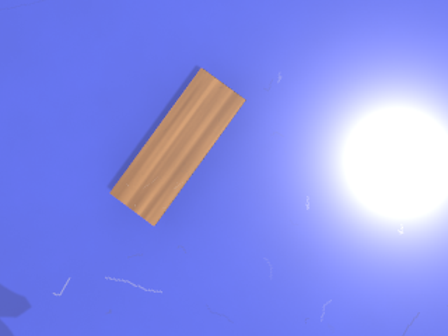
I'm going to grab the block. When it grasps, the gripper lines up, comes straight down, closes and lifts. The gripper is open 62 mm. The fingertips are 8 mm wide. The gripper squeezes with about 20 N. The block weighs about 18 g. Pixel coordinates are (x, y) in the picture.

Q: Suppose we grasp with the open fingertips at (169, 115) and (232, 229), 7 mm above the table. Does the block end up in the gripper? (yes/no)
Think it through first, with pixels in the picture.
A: Way in: a finger hits the block at (173, 112).
Answer: no
